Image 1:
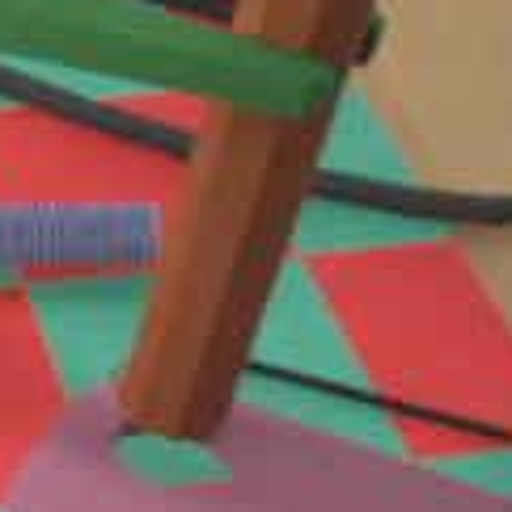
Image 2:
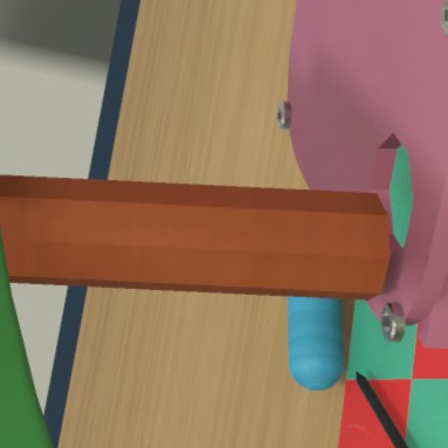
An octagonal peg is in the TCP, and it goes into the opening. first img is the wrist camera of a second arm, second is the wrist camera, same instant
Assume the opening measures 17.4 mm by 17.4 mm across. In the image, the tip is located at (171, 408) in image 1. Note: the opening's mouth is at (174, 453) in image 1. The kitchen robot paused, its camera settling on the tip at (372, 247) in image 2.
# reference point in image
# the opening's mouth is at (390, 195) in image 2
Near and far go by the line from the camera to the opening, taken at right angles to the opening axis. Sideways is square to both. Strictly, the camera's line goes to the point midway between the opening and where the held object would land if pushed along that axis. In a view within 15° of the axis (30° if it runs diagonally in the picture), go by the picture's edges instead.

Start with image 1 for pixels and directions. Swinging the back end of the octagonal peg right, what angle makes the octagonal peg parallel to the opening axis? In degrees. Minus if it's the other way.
-1
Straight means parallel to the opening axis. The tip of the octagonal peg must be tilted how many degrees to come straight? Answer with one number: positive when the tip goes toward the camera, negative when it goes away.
+2°
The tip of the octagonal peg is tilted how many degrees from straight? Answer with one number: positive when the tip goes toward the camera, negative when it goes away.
-2°
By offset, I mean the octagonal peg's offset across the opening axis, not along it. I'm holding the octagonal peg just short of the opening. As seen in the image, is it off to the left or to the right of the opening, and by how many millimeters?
To the left, 2.3 mm
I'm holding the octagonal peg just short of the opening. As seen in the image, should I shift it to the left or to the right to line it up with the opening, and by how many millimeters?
To the right, 2.3 mm
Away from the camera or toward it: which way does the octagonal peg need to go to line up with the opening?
toward
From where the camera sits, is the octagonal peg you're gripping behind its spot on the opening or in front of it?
Behind
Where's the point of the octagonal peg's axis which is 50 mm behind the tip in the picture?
(269, 114)
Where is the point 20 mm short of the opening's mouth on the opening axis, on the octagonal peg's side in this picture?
(210, 341)
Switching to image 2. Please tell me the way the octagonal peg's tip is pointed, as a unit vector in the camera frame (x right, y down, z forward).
[1.00, 0.05, 0.00]
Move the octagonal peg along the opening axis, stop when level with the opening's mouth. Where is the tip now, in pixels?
(389, 247)
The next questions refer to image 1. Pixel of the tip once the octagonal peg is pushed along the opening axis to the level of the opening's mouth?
(167, 422)
